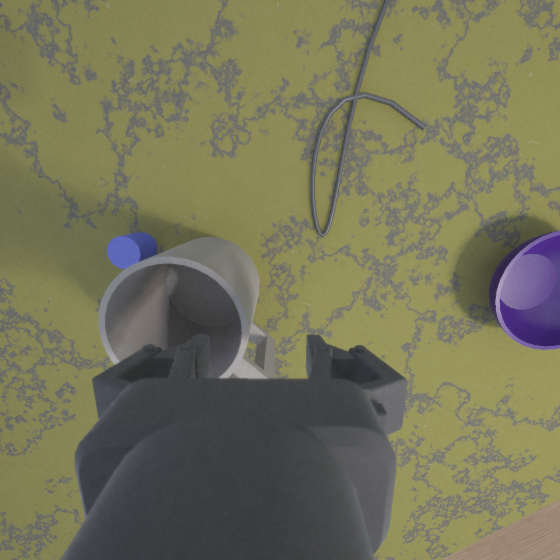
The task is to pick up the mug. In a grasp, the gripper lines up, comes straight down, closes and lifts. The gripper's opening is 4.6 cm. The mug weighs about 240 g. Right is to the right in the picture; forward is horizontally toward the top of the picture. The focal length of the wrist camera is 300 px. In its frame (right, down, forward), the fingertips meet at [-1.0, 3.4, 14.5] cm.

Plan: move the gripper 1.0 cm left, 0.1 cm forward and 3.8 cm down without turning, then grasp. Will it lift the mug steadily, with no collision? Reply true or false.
true

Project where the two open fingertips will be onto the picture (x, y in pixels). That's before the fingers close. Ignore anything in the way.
[208, 319] and [284, 319]

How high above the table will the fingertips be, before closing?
7.6 cm

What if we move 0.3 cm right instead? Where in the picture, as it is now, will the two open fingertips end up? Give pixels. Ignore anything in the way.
[217, 350] and [312, 351]

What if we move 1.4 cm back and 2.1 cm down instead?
[220, 354] and [302, 355]

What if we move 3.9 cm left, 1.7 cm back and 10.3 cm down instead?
[192, 309] and [248, 310]

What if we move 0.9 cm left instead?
[191, 350] and [286, 351]
